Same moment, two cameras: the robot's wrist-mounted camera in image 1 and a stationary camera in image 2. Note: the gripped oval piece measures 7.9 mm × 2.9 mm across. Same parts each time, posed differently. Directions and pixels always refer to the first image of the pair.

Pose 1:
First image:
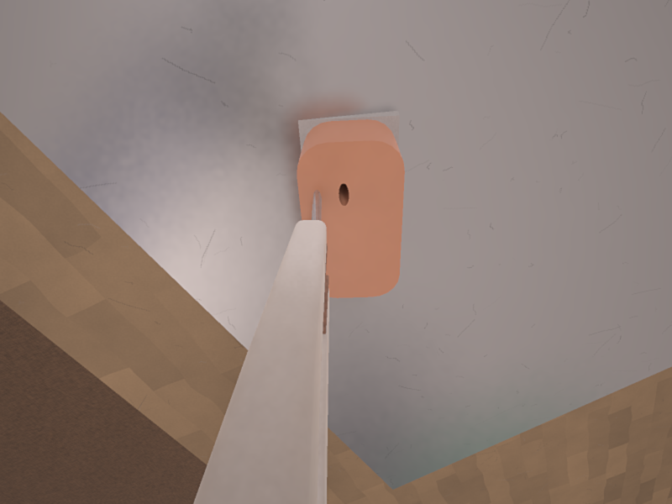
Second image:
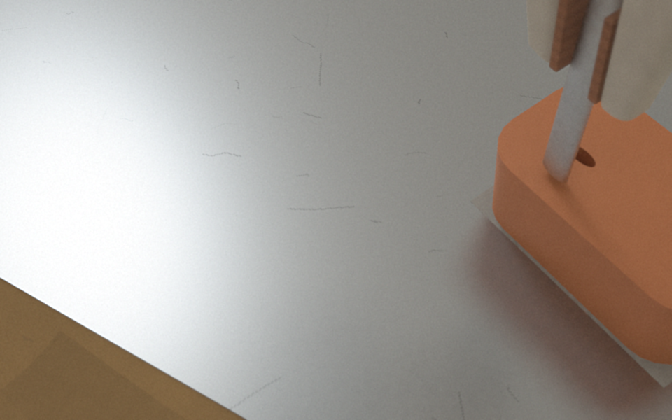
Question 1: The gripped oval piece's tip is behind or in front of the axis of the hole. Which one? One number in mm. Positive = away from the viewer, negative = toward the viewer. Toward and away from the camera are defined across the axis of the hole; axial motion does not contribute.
1.6

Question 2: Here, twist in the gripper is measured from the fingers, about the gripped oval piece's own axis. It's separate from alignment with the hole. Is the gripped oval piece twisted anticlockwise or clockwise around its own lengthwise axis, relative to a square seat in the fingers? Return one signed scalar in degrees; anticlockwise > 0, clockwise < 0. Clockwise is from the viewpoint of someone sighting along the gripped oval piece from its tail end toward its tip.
0.1

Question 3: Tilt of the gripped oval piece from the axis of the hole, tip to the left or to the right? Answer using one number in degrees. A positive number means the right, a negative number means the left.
-2.1
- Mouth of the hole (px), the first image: [343, 194]
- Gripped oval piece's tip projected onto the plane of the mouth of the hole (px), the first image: [317, 197]

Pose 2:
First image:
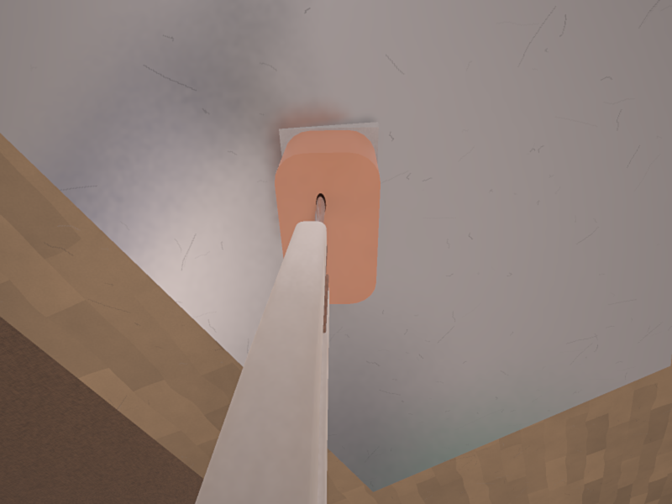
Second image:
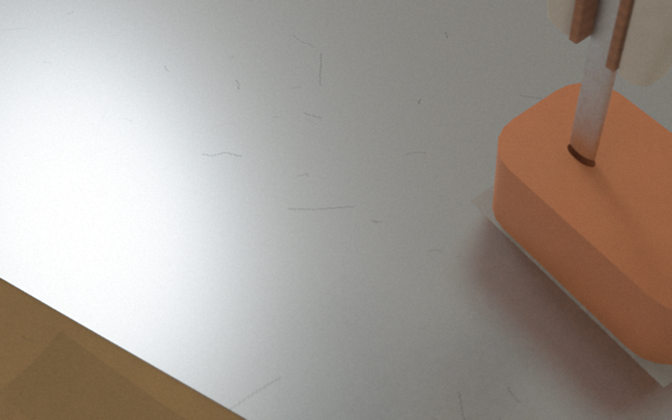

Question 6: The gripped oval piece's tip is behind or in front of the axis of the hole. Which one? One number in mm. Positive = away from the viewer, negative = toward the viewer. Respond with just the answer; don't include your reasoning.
0.0

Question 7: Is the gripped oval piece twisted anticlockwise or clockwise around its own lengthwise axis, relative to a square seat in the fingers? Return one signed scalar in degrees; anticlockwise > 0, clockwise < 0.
0.0

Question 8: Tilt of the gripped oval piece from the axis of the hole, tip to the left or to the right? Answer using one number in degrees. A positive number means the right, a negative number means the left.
0.0
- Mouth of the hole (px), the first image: [321, 204]
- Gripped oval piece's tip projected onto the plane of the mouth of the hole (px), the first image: [321, 204]

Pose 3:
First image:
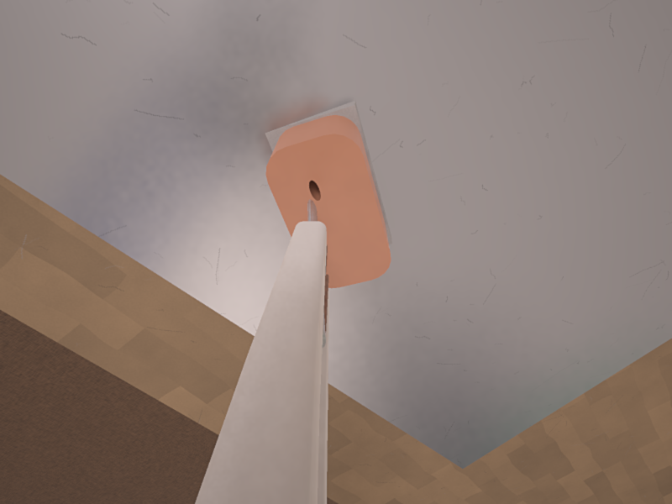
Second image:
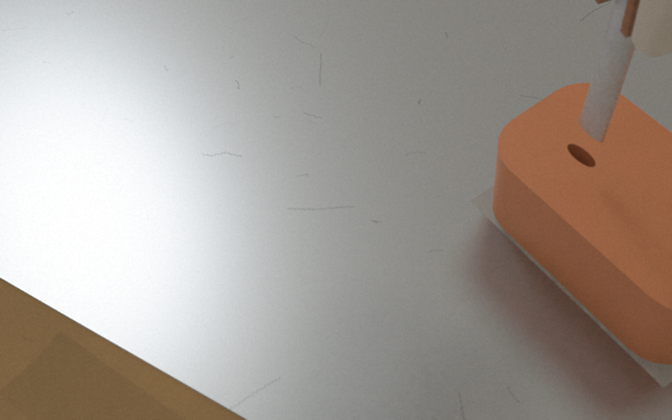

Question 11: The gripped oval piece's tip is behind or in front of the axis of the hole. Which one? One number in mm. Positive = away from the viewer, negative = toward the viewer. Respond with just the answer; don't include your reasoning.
1.9

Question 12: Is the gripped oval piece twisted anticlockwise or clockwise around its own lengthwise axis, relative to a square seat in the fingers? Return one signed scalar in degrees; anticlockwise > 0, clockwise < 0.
9.3

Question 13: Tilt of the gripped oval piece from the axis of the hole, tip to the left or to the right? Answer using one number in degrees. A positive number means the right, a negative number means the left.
-4.8
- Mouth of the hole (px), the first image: [314, 190]
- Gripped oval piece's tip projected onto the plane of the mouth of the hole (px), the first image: [314, 195]
